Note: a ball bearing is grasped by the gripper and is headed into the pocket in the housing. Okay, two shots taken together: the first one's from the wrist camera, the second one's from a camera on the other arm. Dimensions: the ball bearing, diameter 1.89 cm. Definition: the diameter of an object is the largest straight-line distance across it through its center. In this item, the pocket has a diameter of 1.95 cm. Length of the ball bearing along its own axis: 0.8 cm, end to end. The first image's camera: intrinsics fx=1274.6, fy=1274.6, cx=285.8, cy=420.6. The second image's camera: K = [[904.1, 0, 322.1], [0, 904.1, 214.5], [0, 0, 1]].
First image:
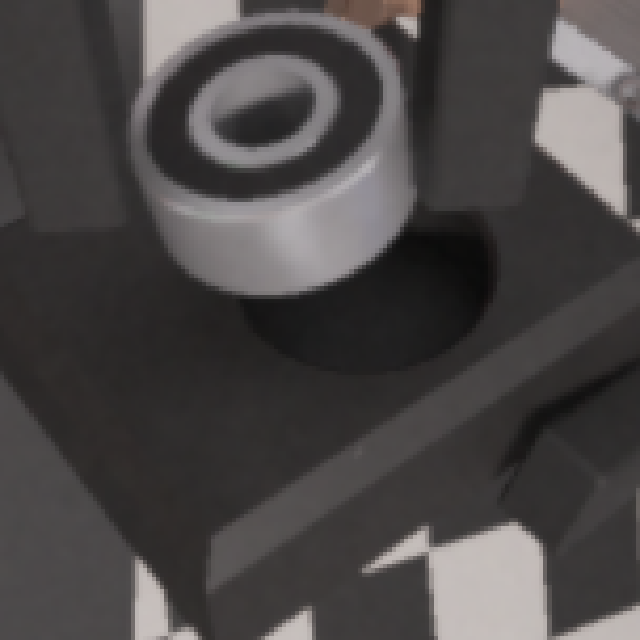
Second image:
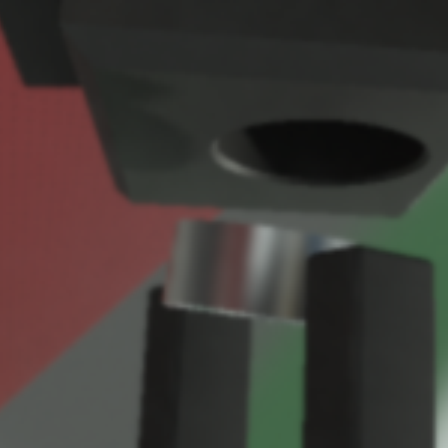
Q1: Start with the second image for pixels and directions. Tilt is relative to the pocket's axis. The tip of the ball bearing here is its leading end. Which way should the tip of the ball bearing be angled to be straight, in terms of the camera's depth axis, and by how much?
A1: Away from the camera, 7°
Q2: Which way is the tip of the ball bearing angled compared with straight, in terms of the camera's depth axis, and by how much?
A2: Toward the camera, 7°
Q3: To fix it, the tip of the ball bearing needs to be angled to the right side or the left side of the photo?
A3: It needs to be angled to the left side.
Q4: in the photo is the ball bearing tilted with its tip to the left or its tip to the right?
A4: right
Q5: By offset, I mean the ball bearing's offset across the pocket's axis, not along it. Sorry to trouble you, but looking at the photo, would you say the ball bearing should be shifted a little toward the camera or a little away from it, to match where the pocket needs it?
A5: toward
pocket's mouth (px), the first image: (361, 259)
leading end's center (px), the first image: (285, 187)
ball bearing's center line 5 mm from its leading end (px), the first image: (270, 138)
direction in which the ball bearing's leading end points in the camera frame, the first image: [0.20, 0.52, 0.83]
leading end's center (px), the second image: (273, 237)
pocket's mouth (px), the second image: (320, 156)
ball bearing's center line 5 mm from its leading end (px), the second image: (265, 289)
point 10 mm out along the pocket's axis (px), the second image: (318, 260)
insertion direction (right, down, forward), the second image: [0.02, -0.97, 0.24]
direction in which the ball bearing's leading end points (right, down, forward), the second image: [0.14, -0.98, 0.12]
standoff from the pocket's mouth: 7.2 mm
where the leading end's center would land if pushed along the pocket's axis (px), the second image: (276, 166)
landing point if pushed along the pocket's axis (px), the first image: (288, 252)
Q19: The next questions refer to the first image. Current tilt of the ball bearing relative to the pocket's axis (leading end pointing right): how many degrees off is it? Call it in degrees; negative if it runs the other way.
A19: 10
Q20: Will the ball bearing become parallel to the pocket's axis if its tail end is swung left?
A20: no
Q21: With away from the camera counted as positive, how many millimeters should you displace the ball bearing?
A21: -0.7 mm
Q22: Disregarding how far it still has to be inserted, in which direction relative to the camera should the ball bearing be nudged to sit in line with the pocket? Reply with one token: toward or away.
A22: toward
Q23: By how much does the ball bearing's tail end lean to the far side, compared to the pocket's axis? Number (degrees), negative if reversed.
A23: 0
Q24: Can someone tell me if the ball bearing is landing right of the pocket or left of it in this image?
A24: It's landing left of it.
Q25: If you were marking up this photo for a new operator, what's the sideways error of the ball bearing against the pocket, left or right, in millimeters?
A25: Left, 5.5 mm
